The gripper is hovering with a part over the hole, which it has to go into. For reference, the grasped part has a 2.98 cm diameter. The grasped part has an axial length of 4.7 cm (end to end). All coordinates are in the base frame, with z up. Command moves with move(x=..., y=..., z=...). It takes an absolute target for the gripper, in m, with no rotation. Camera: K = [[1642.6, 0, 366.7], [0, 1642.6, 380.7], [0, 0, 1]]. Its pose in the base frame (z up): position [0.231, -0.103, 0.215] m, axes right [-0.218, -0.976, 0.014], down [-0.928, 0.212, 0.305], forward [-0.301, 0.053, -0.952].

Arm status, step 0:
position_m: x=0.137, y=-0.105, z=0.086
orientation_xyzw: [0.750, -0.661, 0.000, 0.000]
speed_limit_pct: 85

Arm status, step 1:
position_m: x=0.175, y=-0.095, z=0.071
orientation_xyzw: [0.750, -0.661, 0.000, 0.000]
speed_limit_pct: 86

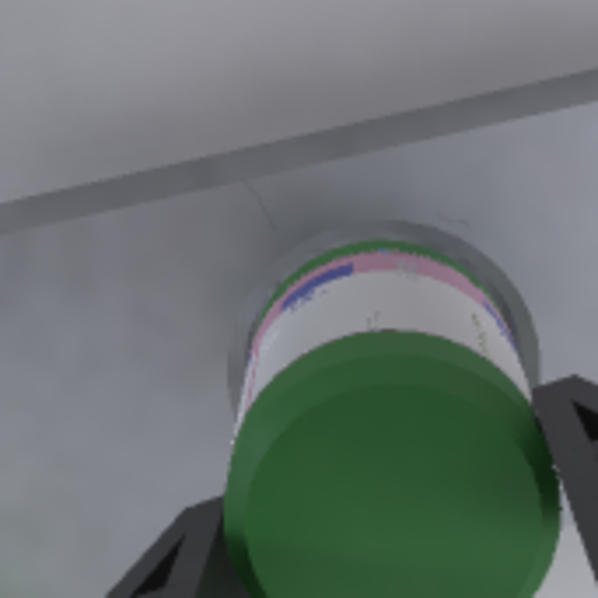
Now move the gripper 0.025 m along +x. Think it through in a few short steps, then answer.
Now at x=0.175, y=-0.095, z=0.071
Move by x=0.025, y=0.000, z=0.000
x: 0.175 + 0.025 = 0.200
y: -0.095 + 0.000 = -0.095
z: 0.071 + 0.000 = 0.071
So: move(x=0.200, y=-0.095, z=0.071)

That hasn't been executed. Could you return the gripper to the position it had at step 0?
move(x=0.137, y=-0.105, z=0.086)

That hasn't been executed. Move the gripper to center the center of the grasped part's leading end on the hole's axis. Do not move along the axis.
move(x=0.170, y=-0.095, z=0.071)
